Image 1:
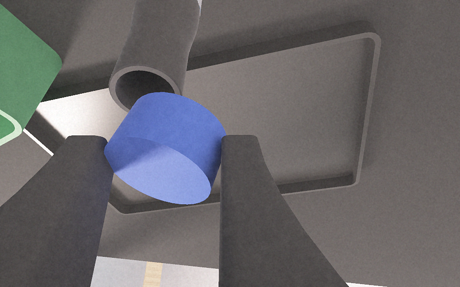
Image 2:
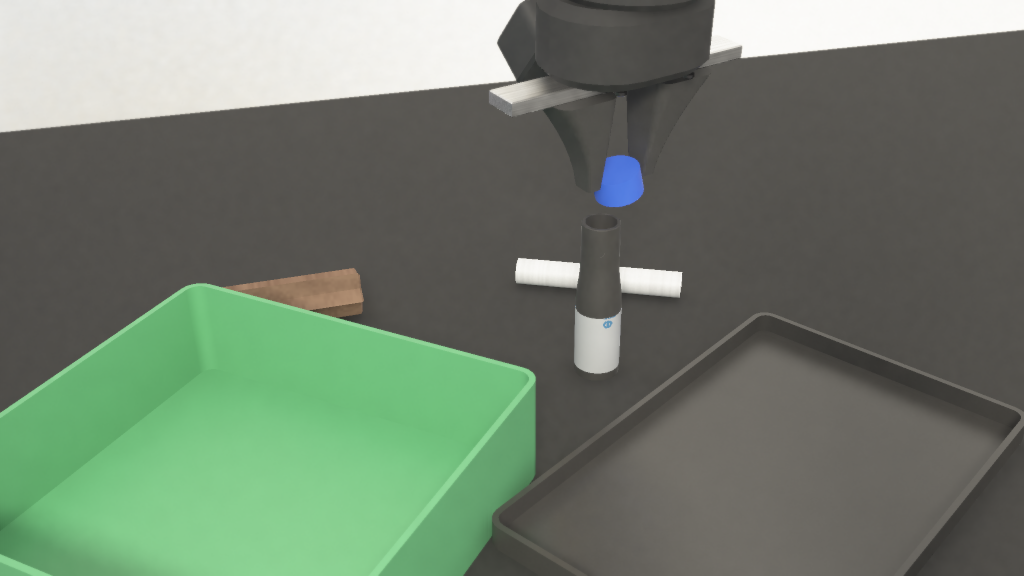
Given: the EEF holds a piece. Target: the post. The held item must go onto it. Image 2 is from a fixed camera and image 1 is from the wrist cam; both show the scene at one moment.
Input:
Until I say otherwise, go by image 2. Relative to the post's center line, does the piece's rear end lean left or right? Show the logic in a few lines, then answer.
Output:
Leading end at x=619, y=192
10 mm back along its center line: x=615, y=173
If it were straight, that would be at x=620, y=170
The difference has a component of 4.6 px left
At about 2.41 px/mm, that's 4.6 / 2.41 = 1.9 mm
Its rear end leans asin(1.9 / 10) = 11° that way, so its leading end points right
Answer: left
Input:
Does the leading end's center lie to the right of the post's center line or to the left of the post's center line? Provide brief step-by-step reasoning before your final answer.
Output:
Leading end at x=619, y=192, post at x=601, y=221
Gap along the axis ≈ 11.1 mm
Pushed straight on, it lands at x=618, y=216
Its miss has a component of 16.8 px right
Scale that way ≈ 2.36 px/mm
Offset = 16.8 / 2.36 = 7.1 mm
Answer: right
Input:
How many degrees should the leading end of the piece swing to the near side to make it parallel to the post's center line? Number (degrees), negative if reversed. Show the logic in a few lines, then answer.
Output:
Leading end at x=619, y=192
10 mm back along its center line: x=615, y=173
If it were straight, that would be at x=620, y=170
The difference has a component of 1.8 px to the near side
At about 0.99 px/mm, that's 1.8 / 0.99 = 1.8 mm
Its rear end leans asin(1.8 / 10) = 10° that way, so its leading end points to the far side
Answer: 10
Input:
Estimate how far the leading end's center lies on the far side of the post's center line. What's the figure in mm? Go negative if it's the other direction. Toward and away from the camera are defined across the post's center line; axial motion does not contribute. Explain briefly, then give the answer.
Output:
Image 2: leading end at x=619, y=192, post at x=601, y=221
Image 1: leading end at x=179, y=130, post at x=145, y=94
Let g be the gap along the axis, d the offset away from image 2's camera, and s the offset to the right in image 2
s ≈ 7.1 mm
In image 2 it looks 12.5 mm out along the axis: 0.89 g + 0.45 d = 12.5
In image 1 it looks 5.0 mm out along the axis: 0.68 g - 0.7 d + 0.21 s = 5.0
Solving: g = 11.1 mm, d = 5.8 mm
Answer: 5.8
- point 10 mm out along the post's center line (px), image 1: x=137, y=125
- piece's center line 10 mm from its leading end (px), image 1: x=160, y=167
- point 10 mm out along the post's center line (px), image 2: x=602, y=200
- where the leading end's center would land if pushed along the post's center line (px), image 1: x=184, y=95
